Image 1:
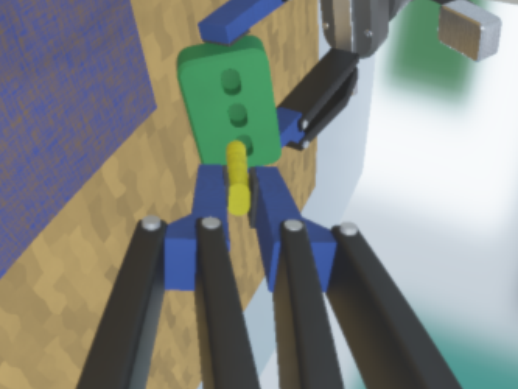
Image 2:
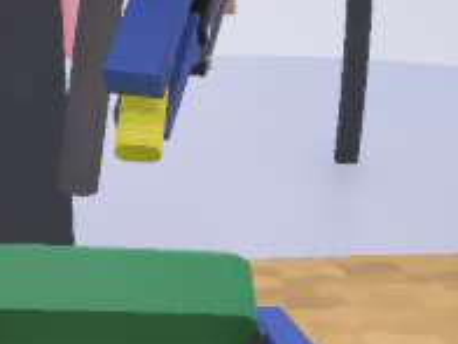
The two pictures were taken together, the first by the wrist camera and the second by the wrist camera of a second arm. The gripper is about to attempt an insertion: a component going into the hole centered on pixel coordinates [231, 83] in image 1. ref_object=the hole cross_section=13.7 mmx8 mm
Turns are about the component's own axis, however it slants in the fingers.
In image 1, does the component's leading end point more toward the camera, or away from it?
away
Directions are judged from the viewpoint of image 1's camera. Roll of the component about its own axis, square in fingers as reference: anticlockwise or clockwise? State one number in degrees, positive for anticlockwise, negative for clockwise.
+5
